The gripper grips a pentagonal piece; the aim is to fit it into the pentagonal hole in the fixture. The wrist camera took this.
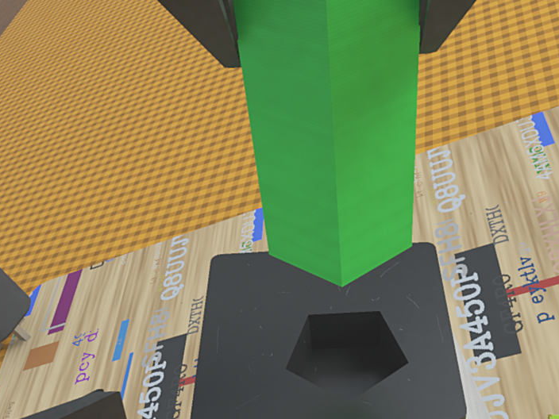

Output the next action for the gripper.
It's lined up and straight, so guide it straight in.

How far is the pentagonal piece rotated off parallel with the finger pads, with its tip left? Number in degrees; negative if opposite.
0.1

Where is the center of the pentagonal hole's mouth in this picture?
(346, 350)

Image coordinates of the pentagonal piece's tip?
(339, 235)

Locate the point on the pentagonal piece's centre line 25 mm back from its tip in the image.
(334, 141)

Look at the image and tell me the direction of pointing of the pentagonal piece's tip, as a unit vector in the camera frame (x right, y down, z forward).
[0.08, 0.71, 0.70]

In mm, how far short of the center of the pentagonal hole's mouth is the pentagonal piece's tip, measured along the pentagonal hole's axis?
40.2 mm

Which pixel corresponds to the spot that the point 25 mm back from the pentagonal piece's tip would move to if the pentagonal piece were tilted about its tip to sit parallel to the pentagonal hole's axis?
(333, 141)

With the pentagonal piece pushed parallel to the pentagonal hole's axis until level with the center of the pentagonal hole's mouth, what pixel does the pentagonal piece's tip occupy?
(346, 350)
